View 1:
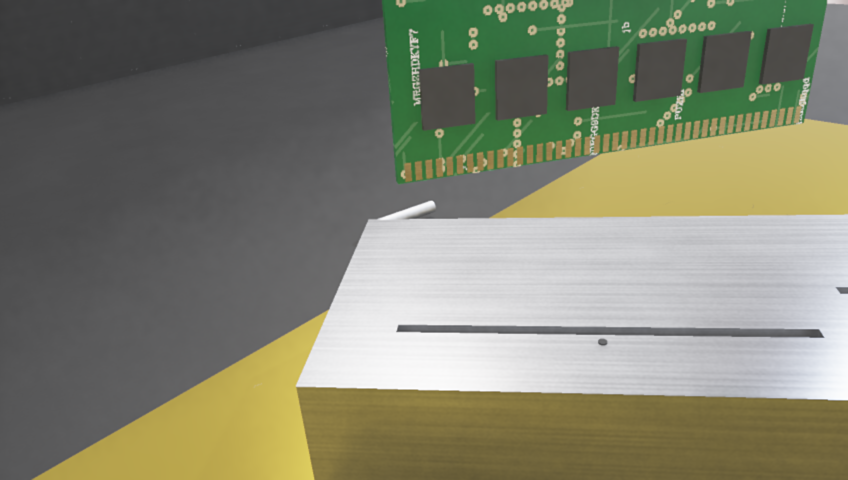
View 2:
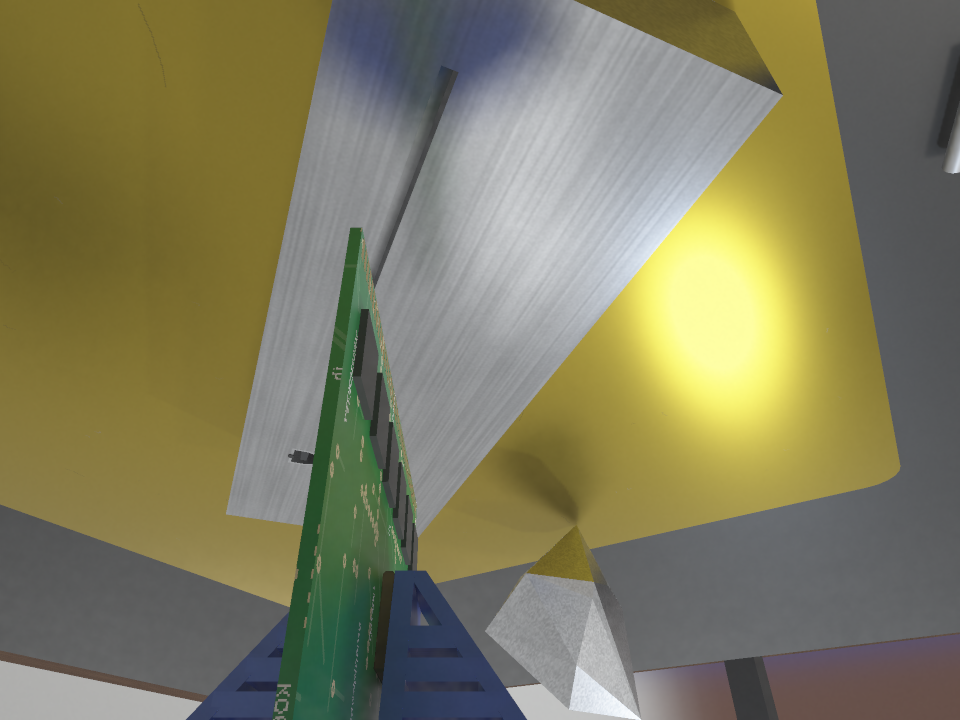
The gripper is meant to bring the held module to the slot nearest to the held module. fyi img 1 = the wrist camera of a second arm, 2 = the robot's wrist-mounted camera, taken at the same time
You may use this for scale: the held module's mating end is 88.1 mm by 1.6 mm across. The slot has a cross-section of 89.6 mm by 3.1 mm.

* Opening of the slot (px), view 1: (600,330)
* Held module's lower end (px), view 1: (612,151)
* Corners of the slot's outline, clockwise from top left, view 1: (401,324), (815,329), (821,337), (399,332)
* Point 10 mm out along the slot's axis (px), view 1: (602,291)
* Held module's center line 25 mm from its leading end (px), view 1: (621,21)
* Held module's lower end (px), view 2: (393,406)
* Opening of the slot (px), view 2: (381,252)
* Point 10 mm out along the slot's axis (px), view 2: (376,284)
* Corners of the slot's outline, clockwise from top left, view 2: (439,69), (457,76), (344,366), (333,363)
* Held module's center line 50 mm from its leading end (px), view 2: (370,707)
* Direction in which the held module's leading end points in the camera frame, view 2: [-0.02, -0.80, 0.60]
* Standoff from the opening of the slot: 38.9 mm
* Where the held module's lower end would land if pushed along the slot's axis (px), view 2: (407,264)
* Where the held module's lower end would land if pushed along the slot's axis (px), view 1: (603,314)
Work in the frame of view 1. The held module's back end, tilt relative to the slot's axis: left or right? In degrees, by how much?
Right, 1 degree
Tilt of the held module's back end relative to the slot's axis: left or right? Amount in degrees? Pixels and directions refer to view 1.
Right, 1 degree
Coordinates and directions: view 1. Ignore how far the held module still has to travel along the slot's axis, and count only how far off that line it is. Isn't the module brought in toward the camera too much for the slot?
No
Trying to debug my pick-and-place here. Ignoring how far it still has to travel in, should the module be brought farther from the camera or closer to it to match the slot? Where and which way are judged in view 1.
Closer
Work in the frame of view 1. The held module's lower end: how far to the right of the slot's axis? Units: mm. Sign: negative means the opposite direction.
0.4
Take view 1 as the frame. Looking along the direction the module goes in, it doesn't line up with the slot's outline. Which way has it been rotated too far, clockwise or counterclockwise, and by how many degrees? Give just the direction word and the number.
counterclockwise 22
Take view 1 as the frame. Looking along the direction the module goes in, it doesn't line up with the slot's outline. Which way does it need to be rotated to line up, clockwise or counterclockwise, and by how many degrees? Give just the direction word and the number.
clockwise 22
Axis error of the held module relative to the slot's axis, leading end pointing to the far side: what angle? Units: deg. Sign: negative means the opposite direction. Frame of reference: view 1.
-1
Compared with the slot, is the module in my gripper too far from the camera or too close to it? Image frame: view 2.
It's too far from the camera.
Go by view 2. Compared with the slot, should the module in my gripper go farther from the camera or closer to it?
It should go closer to the camera.
